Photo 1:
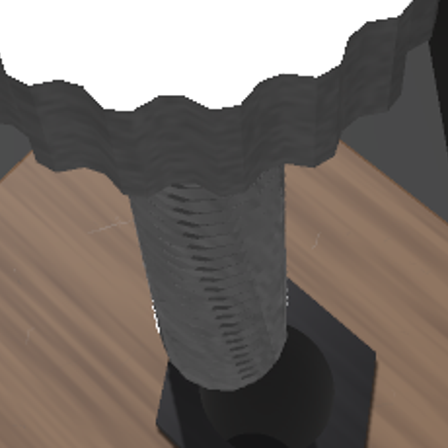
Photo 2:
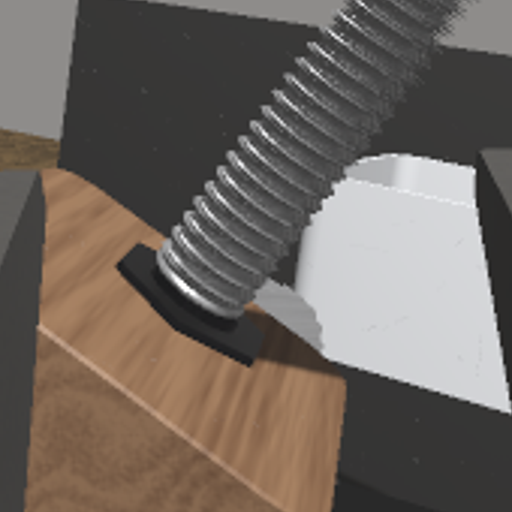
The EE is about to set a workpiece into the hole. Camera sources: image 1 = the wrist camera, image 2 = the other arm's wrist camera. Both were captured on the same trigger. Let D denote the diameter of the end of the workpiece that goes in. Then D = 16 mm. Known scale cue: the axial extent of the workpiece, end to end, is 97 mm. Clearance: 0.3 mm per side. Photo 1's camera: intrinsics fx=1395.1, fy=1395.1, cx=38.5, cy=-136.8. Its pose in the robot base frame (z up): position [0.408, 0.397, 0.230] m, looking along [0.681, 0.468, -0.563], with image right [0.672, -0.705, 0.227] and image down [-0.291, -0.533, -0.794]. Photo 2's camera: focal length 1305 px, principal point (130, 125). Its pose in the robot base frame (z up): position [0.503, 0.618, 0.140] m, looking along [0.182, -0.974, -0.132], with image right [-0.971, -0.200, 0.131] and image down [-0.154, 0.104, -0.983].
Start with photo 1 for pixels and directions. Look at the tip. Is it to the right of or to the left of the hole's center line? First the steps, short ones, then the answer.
Tip at (222, 327), hole at (266, 387)
Gap along the axis ≈ 4.1 mm
Pushed straight in, it lands at (222, 337)
Its miss has a component of 47.1 px to the left
Scale that way ≈ 8.12 px/mm
Offset = 47.1 / 8.12 = 5.8 mm
=> left

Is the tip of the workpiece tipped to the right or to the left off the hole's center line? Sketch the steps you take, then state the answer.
Tip at (222, 327)
50 mm back along its center line: (202, 154)
If it were straight, that would be at (224, 166)
The difference has a component of 22.9 px to the left
At about 10.59 px/mm, that's 22.9 / 10.59 = 2.2 mm
Its back end leans asin(2.2 / 50) = 3° that way, so its tip points to the right
=> right

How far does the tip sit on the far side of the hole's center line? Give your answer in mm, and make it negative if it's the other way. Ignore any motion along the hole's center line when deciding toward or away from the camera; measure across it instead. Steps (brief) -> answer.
Photo 1: tip at (222, 327), hole at (266, 387)
Photo 2: tip at (197, 285), hole at (194, 298)
Let g be the gap along the axis, d the offset away from photo 1's camera, and s the offset to the right in photo 1
s ≈ -5.8 mm
In photo 1 it looks 6.0 mm out along the axis: 0.26 g + 0.96 d + 0.06 s = 6.0
In photo 2 it looks 1.7 mm out along the axis: 0.96 g - 0.17 d + 0.22 s = 1.7
Solving: g = 4.1 mm, d = 5.5 mm
=> 5.5

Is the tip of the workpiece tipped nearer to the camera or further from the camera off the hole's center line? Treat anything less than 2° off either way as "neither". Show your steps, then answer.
Tip at (222, 327)
50 mm back along its center line: (202, 154)
If it were straight, that would be at (224, 166)
The difference has a component of 10.8 px further from the camera
At about 9.84 px/mm, that's 10.8 / 9.84 = 1.1 mm
Its back end leans asin(1.1 / 50) = 1° that way, so its tip points nearer to the camera
=> neither

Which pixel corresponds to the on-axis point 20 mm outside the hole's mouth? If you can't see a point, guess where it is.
(271, 338)

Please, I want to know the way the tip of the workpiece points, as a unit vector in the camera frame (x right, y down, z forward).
[0.14, 0.59, 0.79]

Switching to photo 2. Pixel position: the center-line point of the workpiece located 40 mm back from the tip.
(359, 67)

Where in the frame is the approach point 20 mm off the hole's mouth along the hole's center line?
(269, 195)

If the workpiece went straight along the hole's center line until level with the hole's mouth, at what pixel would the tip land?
(181, 307)
